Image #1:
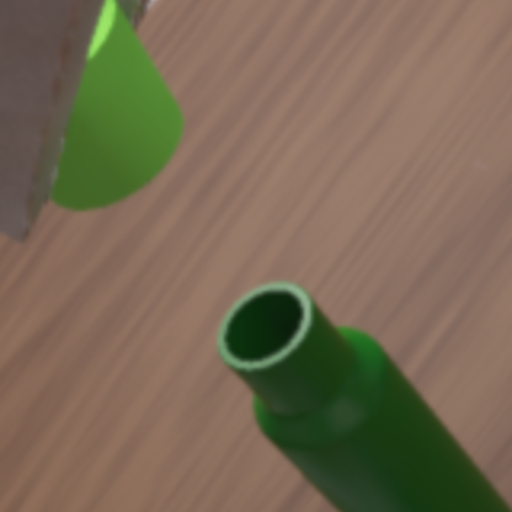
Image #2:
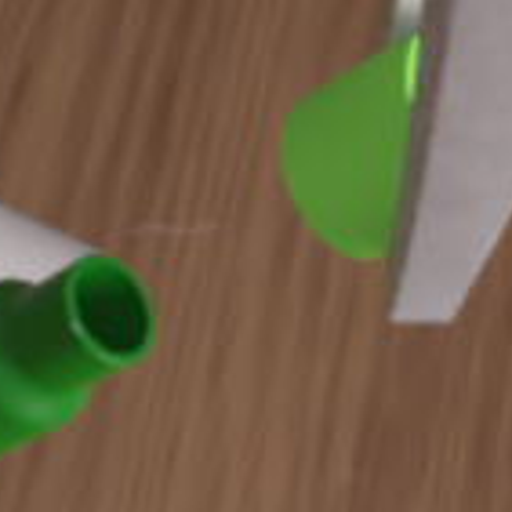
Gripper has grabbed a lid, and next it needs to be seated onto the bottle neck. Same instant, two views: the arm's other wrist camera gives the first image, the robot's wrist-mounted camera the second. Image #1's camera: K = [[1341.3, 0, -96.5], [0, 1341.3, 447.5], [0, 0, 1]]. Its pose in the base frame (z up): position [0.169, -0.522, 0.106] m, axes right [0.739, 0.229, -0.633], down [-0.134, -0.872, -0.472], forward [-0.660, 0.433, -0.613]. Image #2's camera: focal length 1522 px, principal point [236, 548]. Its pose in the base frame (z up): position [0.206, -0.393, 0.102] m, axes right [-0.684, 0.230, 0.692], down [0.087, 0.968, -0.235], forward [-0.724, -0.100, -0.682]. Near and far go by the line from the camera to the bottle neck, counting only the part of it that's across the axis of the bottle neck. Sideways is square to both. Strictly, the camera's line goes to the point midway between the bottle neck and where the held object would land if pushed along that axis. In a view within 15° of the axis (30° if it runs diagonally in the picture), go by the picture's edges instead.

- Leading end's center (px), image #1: [113, 152]
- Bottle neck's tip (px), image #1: [263, 325]
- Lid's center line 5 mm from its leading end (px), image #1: [89, 117]
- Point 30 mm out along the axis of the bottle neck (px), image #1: [121, 166]
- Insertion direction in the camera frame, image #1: [0.63, 0.47, 0.61]
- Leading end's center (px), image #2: [343, 176]
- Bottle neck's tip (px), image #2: [112, 308]
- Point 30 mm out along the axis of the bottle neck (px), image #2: [328, 192]
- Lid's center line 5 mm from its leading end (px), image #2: [384, 155]
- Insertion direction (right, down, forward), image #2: [-0.69, 0.23, 0.68]
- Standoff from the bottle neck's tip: 32.4 mm
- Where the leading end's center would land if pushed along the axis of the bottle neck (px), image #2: [106, 305]
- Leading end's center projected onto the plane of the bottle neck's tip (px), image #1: [267, 327]
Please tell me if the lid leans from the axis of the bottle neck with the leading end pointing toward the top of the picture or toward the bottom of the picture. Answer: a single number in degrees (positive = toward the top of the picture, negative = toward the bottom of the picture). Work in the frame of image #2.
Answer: 1.0
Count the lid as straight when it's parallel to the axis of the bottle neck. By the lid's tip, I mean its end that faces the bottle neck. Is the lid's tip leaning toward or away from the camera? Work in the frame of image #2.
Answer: It's leaning away from the camera.
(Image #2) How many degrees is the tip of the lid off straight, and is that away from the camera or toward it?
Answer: 6.1°, away from the camera
